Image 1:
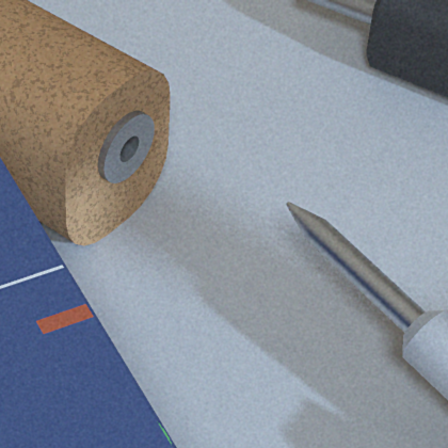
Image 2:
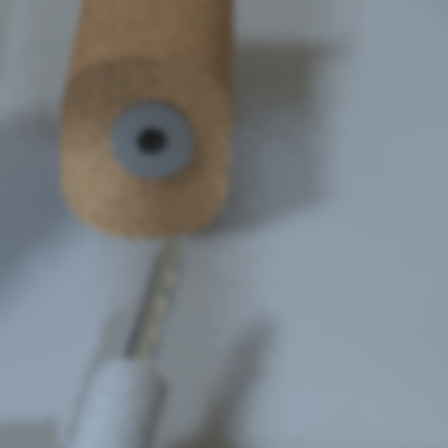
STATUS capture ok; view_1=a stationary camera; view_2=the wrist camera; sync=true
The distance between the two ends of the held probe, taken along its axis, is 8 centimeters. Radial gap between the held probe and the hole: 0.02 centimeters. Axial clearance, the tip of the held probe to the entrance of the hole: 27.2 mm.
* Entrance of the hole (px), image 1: [129, 149]
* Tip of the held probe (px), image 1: [287, 203]
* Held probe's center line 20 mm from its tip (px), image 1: [380, 290]
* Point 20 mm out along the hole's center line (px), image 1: [228, 206]
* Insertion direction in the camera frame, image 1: [-0.72, -0.50, 0.49]
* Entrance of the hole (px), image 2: [151, 141]
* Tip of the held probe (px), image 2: [179, 232]
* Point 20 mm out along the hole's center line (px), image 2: [144, 212]
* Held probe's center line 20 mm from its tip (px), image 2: [147, 334]
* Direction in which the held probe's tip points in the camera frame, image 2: [0.24, -0.72, 0.65]
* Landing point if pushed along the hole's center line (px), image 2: [186, 133]
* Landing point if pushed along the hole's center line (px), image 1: [150, 125]

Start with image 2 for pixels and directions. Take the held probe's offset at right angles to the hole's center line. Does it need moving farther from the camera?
Yes.

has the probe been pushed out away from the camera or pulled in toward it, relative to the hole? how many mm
pulled in toward the camera, 2 mm

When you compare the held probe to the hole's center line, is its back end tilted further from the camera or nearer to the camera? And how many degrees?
Further, 8.9 degrees

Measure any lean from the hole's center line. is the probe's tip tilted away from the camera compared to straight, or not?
no

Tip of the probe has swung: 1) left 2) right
2

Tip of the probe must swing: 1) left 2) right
1

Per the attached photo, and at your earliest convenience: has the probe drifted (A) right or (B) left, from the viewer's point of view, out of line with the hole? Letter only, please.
A

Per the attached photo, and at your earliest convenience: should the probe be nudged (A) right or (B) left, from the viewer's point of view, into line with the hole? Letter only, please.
B
